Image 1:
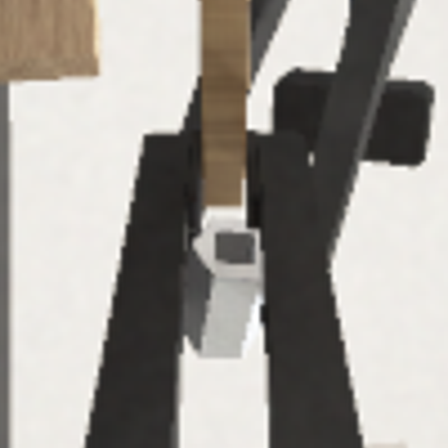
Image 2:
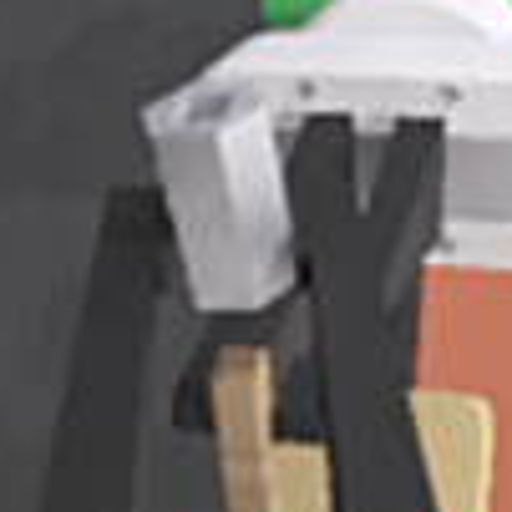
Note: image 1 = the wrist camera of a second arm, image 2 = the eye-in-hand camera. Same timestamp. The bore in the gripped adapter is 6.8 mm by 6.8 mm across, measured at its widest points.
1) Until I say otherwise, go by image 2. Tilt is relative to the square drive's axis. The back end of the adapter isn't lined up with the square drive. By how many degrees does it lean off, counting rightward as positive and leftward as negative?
-6°

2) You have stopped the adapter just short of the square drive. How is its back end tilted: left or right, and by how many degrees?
Left, 6°

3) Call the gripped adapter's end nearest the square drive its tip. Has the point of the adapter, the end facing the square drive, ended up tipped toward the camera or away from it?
Toward the camera

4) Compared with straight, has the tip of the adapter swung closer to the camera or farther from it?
closer

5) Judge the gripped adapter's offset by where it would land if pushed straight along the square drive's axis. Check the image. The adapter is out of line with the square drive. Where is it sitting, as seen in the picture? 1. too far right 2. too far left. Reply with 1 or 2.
1

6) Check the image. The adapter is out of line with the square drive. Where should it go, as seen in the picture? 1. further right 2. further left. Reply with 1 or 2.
2
